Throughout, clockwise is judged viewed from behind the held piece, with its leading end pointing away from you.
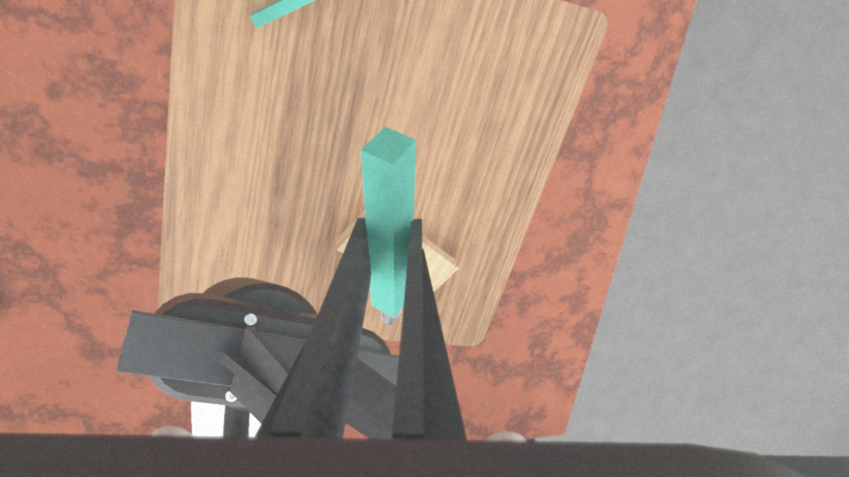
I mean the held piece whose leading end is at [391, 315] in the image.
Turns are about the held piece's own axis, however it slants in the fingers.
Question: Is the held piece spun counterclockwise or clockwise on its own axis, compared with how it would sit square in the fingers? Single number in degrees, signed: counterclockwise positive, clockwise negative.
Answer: -31

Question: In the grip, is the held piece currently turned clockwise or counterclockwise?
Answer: Clockwise
